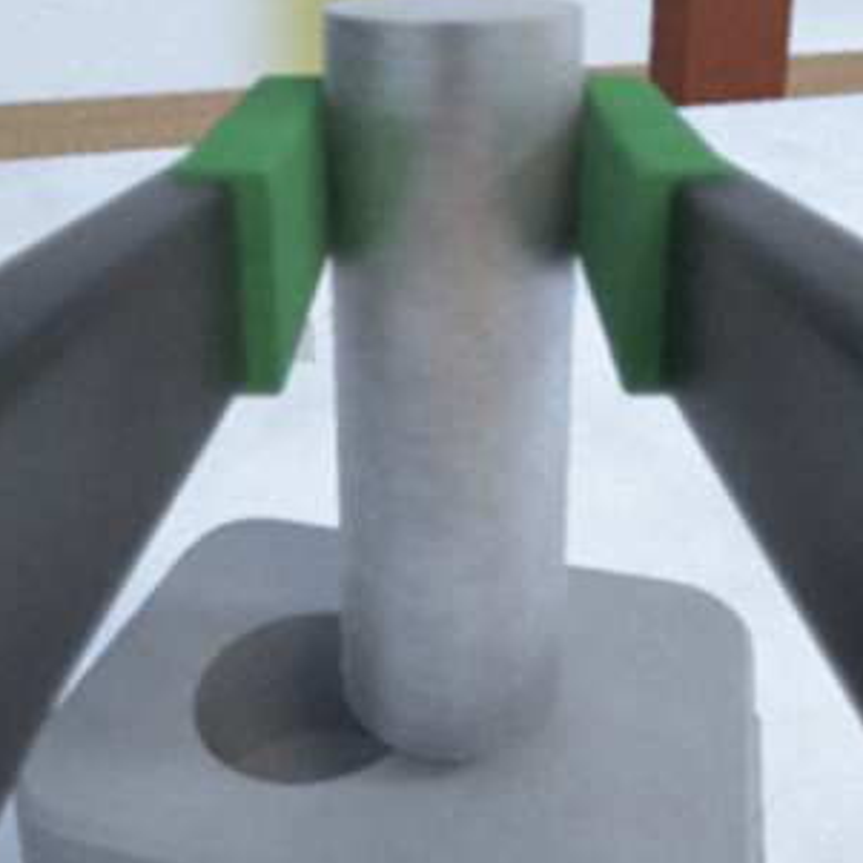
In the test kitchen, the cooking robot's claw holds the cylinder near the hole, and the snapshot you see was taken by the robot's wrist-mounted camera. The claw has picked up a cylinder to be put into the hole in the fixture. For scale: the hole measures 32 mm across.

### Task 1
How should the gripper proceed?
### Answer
Move the cylinder 19.3 mm left and 3.2 mm away from the camera. Then guide it straight in.
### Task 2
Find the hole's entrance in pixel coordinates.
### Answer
(311, 689)
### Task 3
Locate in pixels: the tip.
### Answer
(453, 671)
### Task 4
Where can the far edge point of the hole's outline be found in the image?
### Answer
(316, 612)
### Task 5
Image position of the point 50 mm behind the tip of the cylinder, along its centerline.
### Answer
(453, 331)
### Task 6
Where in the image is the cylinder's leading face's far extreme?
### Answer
(445, 600)
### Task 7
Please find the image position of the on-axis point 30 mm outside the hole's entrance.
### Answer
(303, 498)
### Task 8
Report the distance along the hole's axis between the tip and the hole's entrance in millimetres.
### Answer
4.3 mm
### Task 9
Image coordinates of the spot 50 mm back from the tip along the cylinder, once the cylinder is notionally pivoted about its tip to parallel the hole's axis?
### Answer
(453, 331)
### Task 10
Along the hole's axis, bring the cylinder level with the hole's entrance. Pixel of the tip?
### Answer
(453, 698)
